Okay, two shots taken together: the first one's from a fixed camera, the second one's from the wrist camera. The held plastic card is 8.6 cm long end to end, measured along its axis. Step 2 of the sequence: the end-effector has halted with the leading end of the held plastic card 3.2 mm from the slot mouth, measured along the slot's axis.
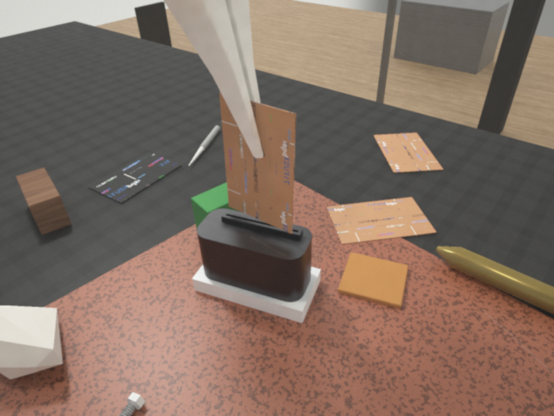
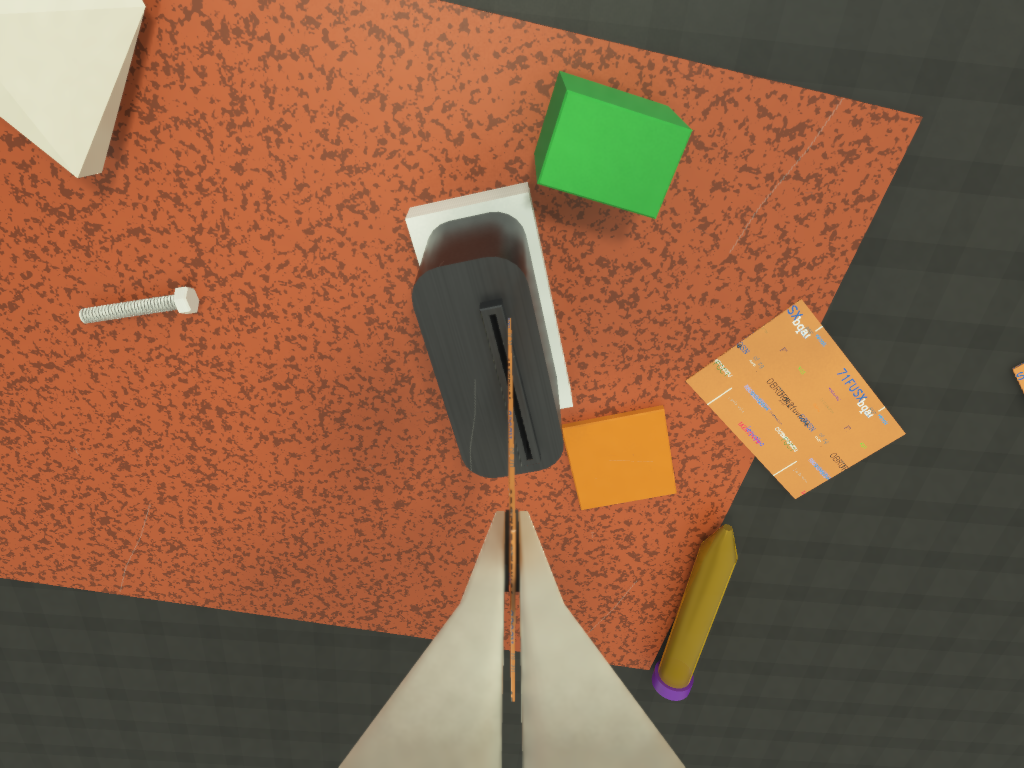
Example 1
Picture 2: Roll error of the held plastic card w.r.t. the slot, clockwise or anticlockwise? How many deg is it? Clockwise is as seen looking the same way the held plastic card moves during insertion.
clockwise, 12°

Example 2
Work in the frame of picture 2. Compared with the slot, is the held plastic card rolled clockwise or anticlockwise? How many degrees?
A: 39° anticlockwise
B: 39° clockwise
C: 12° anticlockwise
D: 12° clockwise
D

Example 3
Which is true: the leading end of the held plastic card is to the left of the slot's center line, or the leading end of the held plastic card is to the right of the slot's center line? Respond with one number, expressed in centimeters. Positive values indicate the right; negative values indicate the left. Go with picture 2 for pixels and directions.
-0.08

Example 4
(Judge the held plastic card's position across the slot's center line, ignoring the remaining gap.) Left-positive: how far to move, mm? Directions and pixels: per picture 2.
-0.8 mm

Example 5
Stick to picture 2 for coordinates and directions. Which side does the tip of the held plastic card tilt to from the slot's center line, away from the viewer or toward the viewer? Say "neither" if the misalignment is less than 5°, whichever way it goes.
neither

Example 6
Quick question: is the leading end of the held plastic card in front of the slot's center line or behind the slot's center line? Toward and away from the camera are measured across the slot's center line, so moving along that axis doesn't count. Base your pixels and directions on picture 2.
in front
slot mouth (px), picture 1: (261, 222)
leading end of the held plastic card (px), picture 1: (259, 219)
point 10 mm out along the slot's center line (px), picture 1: (260, 211)
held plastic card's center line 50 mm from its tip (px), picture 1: (257, 156)
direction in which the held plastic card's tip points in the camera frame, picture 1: [0.00, 0.80, 0.60]
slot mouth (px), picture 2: (512, 392)
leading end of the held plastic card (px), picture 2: (509, 395)
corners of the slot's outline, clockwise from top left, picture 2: (489, 317), (495, 315), (532, 458), (526, 459)
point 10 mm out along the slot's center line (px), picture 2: (512, 409)
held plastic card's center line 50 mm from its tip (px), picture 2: (511, 505)
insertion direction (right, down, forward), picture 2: [0.00, -0.52, 0.85]
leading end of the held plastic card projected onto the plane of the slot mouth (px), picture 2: (509, 389)
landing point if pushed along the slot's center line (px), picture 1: (259, 222)

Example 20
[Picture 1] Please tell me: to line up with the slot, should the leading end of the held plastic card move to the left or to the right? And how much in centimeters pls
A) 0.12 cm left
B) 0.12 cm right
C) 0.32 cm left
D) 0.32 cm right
B

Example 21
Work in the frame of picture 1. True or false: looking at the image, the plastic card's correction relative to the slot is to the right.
True
